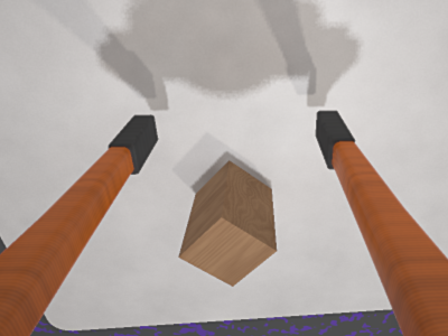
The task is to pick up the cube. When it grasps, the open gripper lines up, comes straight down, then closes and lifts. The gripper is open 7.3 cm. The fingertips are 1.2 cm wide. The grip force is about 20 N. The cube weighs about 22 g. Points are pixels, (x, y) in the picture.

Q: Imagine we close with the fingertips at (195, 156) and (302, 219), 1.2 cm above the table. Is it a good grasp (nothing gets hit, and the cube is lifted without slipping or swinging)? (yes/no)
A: yes
